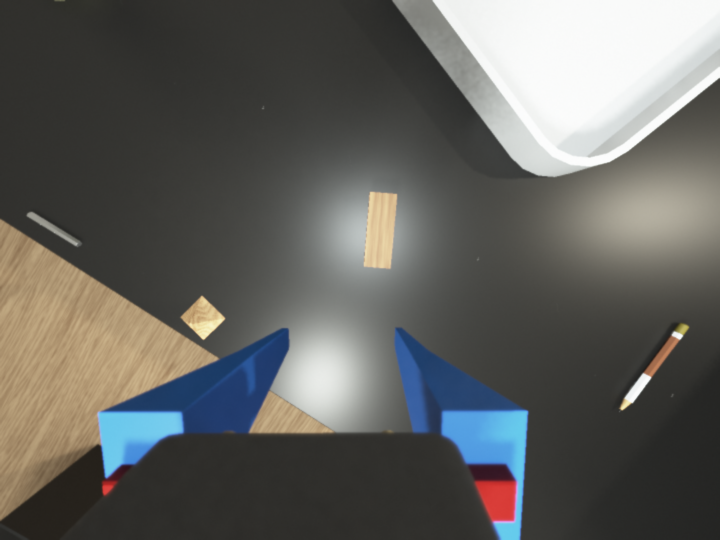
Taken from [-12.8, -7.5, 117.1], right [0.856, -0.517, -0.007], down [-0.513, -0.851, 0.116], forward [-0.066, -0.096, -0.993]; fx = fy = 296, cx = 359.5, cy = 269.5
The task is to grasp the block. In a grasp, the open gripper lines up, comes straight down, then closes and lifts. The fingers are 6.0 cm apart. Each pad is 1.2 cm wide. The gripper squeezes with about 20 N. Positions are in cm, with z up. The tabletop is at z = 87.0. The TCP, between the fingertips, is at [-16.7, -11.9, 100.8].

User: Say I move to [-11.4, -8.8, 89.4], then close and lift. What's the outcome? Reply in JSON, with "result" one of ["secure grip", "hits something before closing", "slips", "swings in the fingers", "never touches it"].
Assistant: {"result": "never touches it"}

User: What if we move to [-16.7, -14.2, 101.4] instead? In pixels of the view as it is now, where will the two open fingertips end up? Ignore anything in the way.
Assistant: [308, 375] and [416, 375]

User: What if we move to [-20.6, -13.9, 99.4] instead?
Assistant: [259, 386] and [354, 386]

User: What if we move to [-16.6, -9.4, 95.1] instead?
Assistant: [291, 284] and [371, 283]

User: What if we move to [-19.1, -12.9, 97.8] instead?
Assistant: [278, 352] and [367, 351]
